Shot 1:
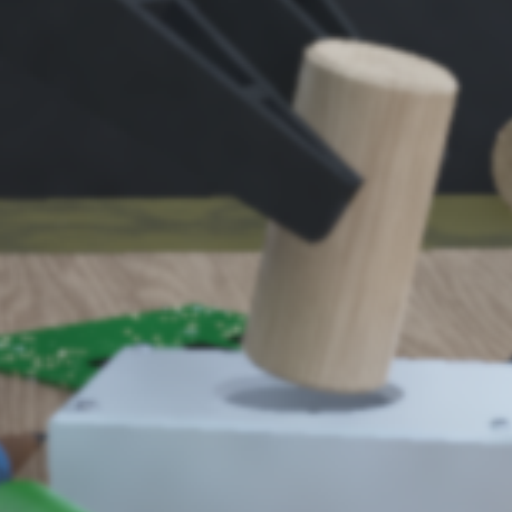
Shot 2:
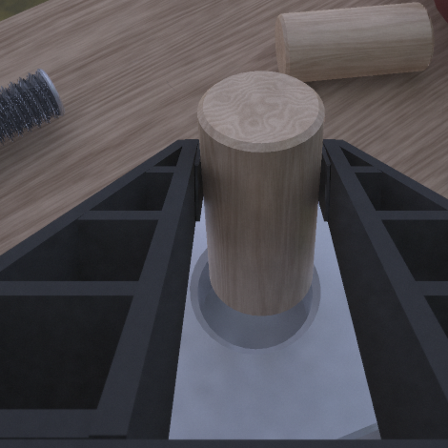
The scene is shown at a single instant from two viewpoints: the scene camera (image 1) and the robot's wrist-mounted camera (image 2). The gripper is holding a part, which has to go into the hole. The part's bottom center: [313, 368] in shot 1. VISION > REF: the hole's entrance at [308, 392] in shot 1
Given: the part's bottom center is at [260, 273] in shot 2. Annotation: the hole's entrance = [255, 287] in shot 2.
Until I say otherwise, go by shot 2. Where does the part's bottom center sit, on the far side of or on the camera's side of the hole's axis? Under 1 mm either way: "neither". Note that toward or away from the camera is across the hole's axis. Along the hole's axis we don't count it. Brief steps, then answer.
Shot 2: bottom at [260, 273], hole at [255, 287]
Shot 1: bottom at [313, 368], hole at [308, 392]
Let g be the gap along the axis, d the offset away from shot 2's camera, and s the offset to the right in shot 2
s ≈ 1.3 mm
In shot 2 it looks 3.5 mm out along the axis: 0.4 g + 0.92 d - 0.01 s = 3.5
In shot 1 it looks 4.2 mm out along the axis: 0.98 g - 0.11 d - 0.18 s = 4.2
Solving: g = 4.7 mm, d = 1.8 mm
Answer: far side

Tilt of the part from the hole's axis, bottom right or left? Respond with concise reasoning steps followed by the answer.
Bottom at [260, 273]
50 mm back along its center line: [260, 129]
If it were straight, that would be at [266, 168]
The difference has a component of 7.8 px left
At about 4.7 px/mm, that's 7.8 / 4.7 = 1.7 mm
Its rear end leans asin(1.7 / 50) = 2° that way, so its bottom points right
Answer: right

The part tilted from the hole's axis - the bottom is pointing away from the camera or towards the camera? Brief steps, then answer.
If it were straight, the part would be seen about 25° from end-on
It's seen about 37° from end-on
Its rear end leans 37 - 25 = 12° away from the camera, so its bottom points towards the camera
Answer: towards
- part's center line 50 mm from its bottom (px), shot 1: [374, 100]
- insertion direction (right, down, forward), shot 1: [-0.02, 0.96, 0.27]
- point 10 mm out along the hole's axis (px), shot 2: [255, 270]
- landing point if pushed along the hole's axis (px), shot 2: [260, 281]
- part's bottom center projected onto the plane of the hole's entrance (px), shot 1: [313, 394]

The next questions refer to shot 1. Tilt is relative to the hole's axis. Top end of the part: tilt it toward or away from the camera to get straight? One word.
away

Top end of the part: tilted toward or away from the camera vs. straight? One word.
toward
